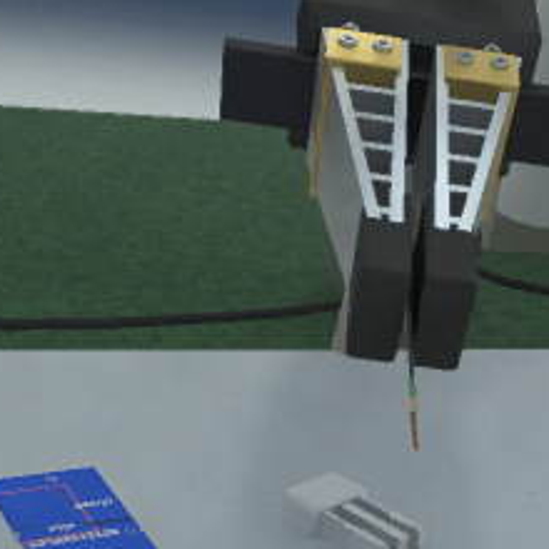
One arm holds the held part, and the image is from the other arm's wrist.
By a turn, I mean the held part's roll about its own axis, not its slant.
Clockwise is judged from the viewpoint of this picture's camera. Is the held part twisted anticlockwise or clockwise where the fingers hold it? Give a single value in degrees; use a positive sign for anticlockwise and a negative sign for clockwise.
16
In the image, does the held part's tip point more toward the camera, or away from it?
Toward
